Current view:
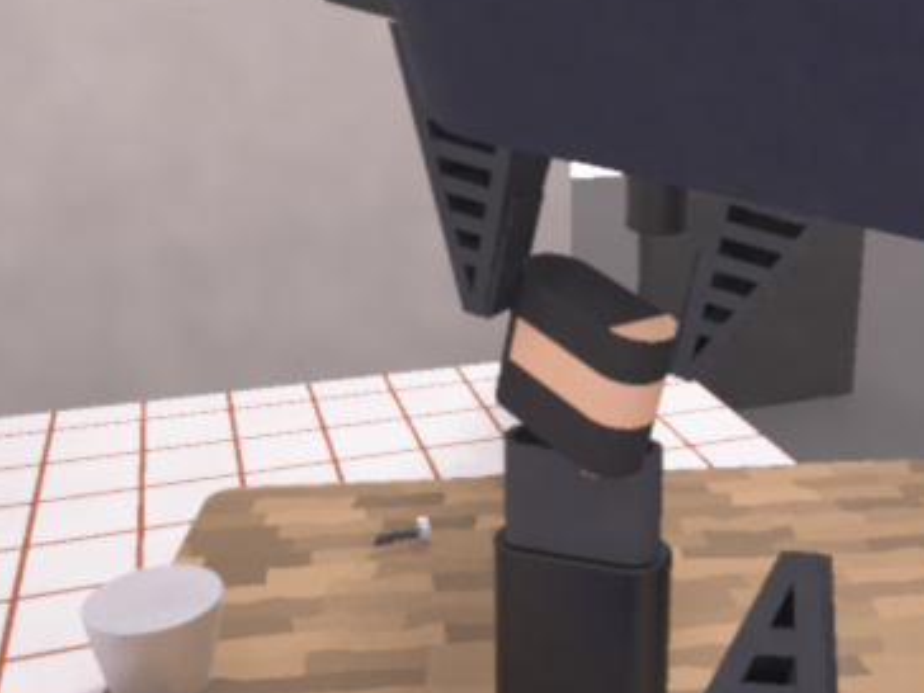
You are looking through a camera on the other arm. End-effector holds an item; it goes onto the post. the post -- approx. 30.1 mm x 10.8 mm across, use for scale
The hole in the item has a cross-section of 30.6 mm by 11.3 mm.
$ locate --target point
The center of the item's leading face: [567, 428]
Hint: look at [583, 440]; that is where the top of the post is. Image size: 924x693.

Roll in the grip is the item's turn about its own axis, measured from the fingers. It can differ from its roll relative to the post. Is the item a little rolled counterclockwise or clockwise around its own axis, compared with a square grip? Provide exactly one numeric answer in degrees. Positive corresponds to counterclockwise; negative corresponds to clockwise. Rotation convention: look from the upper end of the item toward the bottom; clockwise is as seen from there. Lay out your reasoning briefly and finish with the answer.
Across its bottom, its midline runs from [510, 383] to [630, 476]
Square in the fingers, that would run from [483, 397] to [654, 459]
So it's rolled about 28° clockwise
Final answer: -28

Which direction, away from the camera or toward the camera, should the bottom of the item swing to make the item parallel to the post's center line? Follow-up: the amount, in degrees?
toward, 9°

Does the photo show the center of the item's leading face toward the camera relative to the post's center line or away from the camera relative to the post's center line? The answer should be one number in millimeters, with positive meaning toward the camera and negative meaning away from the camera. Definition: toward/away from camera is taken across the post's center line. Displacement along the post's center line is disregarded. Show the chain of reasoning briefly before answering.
Bottom at [567, 428], post at [583, 440]
Gap along the axis ≈ 4.0 mm
Pushed straight on, it lands at [567, 448]
Its miss has a component of 7.8 px toward the camera
Scale that way ≈ 2.25 px/mm
Offset = 7.8 / 2.25 = 3.5 mm
Final answer: 3.5

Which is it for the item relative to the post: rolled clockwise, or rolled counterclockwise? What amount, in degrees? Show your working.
Across its bottom, its midline runs from [510, 383] to [630, 476]
Matched to the post, that would run from [483, 397] to [654, 459]
So it's rolled about 28° clockwise
Final answer: clockwise, 28°

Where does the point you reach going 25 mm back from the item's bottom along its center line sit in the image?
[595, 304]

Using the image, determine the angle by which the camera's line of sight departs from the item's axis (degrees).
59°

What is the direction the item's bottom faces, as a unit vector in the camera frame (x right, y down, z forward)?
[-0.23, 0.89, 0.39]

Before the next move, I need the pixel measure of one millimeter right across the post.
5.5

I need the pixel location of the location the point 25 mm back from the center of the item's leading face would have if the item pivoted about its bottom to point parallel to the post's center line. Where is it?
[568, 293]

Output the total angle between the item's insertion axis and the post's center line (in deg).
14°
